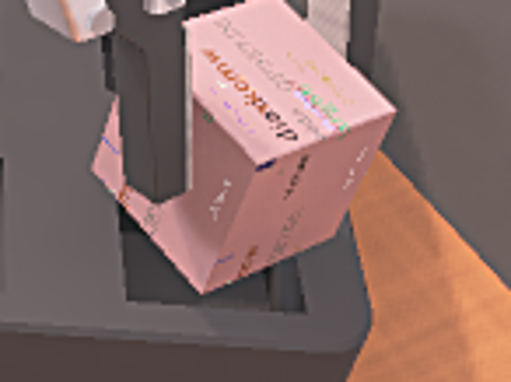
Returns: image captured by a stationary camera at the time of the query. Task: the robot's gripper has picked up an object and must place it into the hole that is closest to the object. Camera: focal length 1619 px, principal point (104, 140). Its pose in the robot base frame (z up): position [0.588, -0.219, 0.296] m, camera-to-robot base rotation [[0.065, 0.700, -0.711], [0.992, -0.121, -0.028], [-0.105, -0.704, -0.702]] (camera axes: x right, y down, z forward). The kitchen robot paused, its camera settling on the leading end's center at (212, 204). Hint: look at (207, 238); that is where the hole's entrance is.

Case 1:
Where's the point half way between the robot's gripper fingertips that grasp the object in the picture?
(250, 142)
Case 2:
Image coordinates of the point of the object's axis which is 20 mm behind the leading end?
(243, 131)
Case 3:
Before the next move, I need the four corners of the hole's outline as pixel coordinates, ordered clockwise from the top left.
(113, 166), (281, 181), (307, 314), (126, 301)
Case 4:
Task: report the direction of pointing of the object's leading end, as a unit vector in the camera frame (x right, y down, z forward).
[-0.24, 0.70, 0.67]
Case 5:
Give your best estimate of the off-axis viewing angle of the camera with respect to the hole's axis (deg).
45
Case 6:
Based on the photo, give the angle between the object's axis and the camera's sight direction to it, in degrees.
47
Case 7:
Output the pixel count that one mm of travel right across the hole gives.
5.0
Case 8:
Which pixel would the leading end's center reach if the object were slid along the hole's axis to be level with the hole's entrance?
(201, 238)
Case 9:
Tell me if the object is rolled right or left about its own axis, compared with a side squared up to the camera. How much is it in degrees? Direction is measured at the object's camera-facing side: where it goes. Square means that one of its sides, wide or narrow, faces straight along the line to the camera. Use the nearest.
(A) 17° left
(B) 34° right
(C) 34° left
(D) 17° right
C
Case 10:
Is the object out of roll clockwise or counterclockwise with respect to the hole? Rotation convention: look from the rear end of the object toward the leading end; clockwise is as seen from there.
Counterclockwise
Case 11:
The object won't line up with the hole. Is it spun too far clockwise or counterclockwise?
It's spun 33° too far counterclockwise.
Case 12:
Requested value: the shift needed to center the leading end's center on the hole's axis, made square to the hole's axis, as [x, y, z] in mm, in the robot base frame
[-0.1, 1.3, -0.4]
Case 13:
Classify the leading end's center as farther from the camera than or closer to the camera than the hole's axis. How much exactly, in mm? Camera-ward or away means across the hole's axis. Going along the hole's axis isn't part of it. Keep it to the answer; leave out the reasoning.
0.6 mm closer
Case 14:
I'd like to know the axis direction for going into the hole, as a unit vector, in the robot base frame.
[0.00, -0.29, -0.96]
